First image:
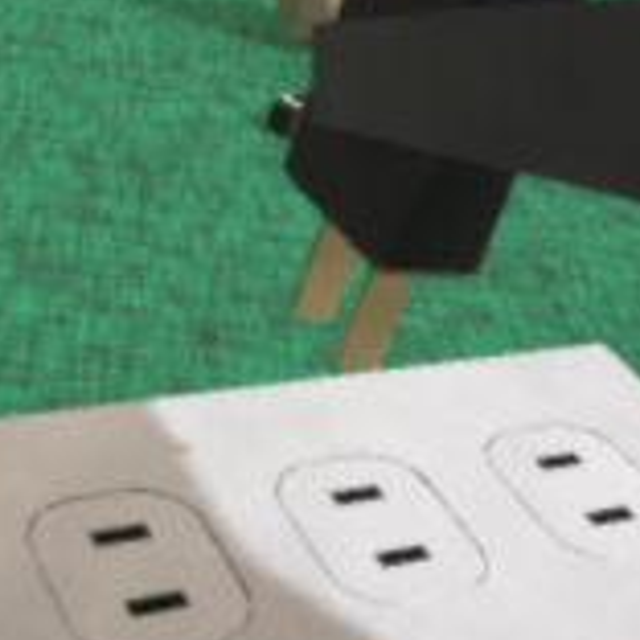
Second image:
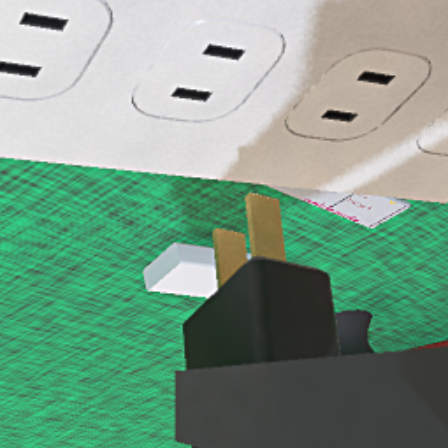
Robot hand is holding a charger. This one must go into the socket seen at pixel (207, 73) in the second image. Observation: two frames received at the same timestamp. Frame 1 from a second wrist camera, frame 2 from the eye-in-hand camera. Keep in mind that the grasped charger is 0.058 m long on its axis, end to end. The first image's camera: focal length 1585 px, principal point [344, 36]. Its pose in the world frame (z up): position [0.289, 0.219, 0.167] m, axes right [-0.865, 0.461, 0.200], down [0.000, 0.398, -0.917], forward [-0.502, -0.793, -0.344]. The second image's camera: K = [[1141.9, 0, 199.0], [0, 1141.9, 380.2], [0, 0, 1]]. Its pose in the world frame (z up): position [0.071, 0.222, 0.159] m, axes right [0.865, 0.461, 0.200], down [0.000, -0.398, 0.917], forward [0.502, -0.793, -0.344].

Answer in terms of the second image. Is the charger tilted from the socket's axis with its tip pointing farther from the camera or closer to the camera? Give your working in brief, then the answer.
Tip at [244, 214]
20 mm back along its center line: [254, 308]
If it were straight, that would be at [268, 310]
The difference has a component of 3.7 px closer to the camera
At about 2.16 px/mm, that's 3.7 / 2.16 = 1.7 mm
Its back end leans asin(1.7 / 20) = 5° that way, so its tip points farther from the camera
Answer: Farther
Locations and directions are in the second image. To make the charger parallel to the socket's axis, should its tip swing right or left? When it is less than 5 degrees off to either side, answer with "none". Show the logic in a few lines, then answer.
Tip at [244, 214]
20 mm back along its center line: [254, 308]
If it were straight, that would be at [268, 310]
The difference has a component of 13.0 px left
At about 5.55 px/mm, that's 13.0 / 5.55 = 2.3 mm
Its back end leans asin(2.3 / 20) = 7° that way, so its tip points right
Answer: Left
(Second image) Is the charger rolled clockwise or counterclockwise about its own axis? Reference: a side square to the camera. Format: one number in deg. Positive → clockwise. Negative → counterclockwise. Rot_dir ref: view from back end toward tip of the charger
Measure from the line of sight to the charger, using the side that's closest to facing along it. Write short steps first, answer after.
Across its tip, its midline runs from [230, 211] to [259, 217]
Square to the camera, that would run from [228, 216] to [261, 212]
So it's rolled about 33° clockwise
Answer: 33
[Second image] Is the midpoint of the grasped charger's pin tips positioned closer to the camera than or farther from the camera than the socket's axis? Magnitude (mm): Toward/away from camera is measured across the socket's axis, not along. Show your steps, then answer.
The second image: tip at [244, 214], socket at [207, 73]
The first image: tip at [331, 341], socket at [379, 524]
Let g be the gap along the axis, d the offset away from the second image's camera, and s the offset to the right in the second image
s ≈ 0.5 mm
In the second image it looks 26.4 mm out along the axis: 0.82 g + 0.57 d = 26.4
In the first image it looks -12.0 mm across the axis (right is positive): -0.97 d - 0.26 s = -12.0
Solving: g = 23.7 mm, d = 12.2 mm
Answer: 12.2 mm farther
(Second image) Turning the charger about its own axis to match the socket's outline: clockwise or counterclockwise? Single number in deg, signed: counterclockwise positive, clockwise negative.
0
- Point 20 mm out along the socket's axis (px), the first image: [411, 399]
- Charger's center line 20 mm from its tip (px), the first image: [381, 207]
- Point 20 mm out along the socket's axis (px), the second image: [230, 166]
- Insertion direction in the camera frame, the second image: [-0.20, -0.92, 0.34]
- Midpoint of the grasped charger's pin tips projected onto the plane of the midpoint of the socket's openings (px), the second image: [218, 109]
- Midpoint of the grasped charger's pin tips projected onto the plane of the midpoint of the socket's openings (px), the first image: [297, 488]
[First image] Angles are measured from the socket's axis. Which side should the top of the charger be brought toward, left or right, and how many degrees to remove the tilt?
Left, 7°
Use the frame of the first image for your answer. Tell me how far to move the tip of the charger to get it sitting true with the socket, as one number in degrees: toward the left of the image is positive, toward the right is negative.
-7°
